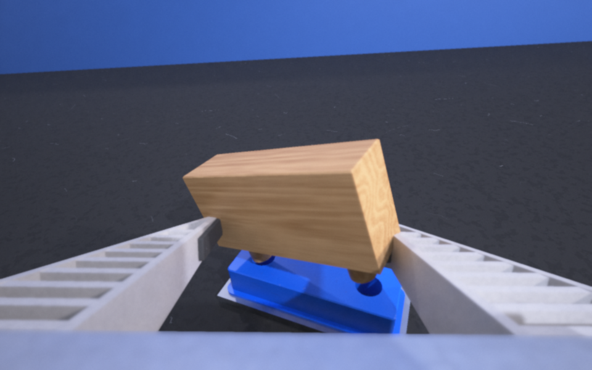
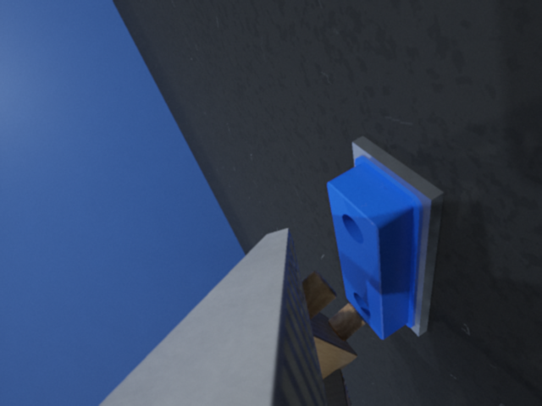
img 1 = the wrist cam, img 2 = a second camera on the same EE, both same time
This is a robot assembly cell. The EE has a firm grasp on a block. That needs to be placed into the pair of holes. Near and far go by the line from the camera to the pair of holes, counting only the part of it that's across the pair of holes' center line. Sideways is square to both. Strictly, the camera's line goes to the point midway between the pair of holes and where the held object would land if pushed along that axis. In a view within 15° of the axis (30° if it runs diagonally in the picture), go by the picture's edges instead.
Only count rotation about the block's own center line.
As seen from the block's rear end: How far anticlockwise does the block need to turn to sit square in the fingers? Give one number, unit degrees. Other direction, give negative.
33
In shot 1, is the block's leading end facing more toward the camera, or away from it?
away
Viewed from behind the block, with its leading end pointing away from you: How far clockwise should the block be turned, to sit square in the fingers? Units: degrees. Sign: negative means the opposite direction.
-33
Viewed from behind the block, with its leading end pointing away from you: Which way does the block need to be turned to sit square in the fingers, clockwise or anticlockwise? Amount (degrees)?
33° anticlockwise
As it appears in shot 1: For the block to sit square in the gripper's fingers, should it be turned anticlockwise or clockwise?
anticlockwise
